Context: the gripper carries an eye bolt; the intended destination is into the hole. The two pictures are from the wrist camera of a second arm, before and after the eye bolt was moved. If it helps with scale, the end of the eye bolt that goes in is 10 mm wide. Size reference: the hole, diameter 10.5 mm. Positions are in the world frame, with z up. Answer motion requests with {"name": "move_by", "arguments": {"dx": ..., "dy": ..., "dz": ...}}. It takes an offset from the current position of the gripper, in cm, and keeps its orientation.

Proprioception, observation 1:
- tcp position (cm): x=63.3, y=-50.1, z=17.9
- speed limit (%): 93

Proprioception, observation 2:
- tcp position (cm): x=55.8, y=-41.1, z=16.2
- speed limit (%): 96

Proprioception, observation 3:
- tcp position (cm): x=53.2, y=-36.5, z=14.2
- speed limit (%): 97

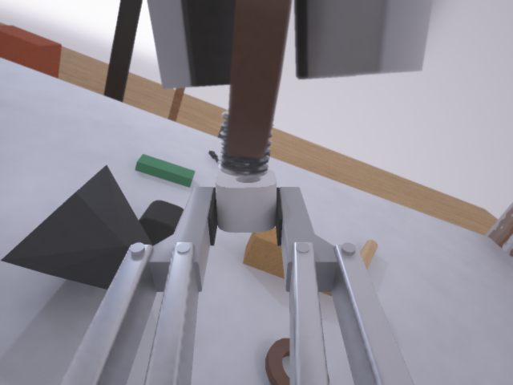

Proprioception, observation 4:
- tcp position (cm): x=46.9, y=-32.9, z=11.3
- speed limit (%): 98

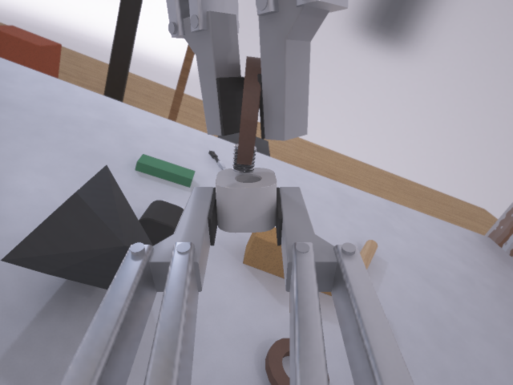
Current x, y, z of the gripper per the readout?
x=46.9, y=-32.9, z=11.3
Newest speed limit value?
98%
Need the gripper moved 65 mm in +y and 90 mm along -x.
{"name": "move_by", "arguments": {"dx": -9.0, "dy": 6.5, "dz": 0.0}}
